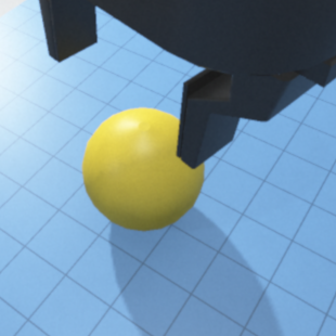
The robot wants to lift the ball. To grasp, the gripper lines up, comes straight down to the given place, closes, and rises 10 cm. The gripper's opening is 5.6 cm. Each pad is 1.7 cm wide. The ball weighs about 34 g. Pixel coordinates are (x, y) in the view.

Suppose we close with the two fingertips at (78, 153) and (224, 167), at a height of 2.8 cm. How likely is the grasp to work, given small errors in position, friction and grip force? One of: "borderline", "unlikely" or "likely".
likely
